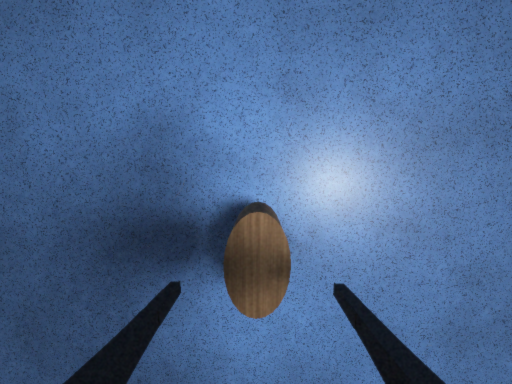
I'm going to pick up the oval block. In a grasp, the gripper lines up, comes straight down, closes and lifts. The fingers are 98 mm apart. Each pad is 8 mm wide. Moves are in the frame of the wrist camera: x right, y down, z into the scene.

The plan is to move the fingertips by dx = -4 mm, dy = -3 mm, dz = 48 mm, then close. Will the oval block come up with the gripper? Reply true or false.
true

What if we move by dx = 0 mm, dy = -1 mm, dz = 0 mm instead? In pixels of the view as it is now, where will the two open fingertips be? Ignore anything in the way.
(180, 285) and (333, 286)

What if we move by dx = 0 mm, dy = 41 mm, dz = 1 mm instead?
(181, 348) and (332, 350)
